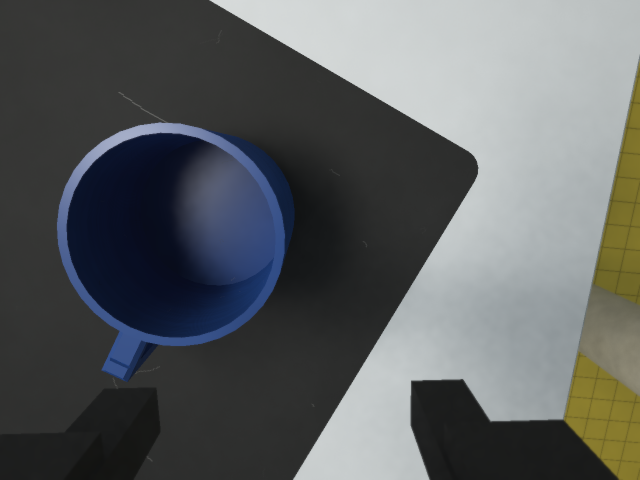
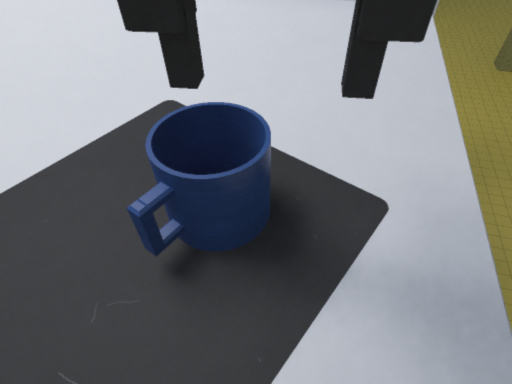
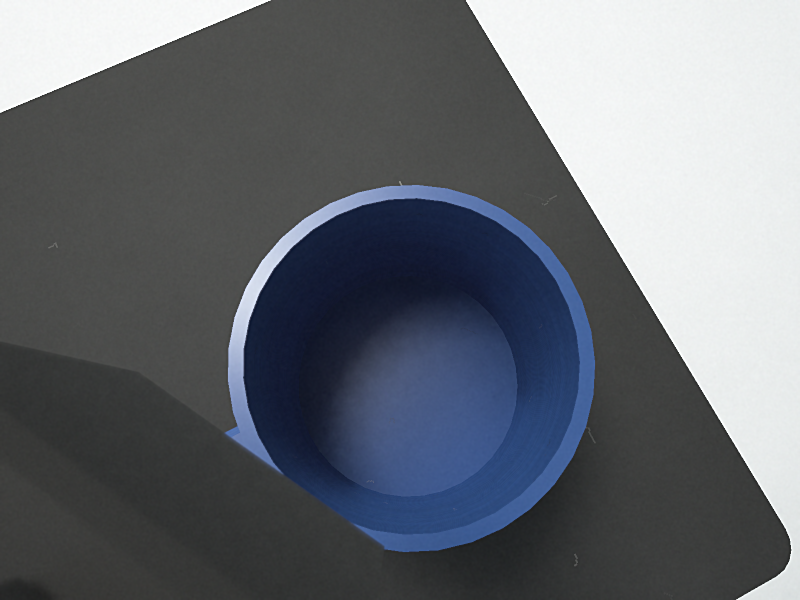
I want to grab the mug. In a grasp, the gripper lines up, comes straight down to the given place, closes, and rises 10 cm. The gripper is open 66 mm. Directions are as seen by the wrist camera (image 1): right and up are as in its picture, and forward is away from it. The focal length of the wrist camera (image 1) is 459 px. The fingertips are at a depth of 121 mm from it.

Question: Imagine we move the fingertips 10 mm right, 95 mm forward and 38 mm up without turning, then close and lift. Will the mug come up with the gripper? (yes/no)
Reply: yes

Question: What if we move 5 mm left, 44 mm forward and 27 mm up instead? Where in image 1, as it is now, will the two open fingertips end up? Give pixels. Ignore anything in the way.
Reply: [188, 287] and [372, 282]

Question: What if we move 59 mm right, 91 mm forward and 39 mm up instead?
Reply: [355, 251] and [498, 248]

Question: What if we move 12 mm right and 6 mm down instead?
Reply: [206, 432] and [457, 426]

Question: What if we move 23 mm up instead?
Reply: [159, 320] and [410, 314]
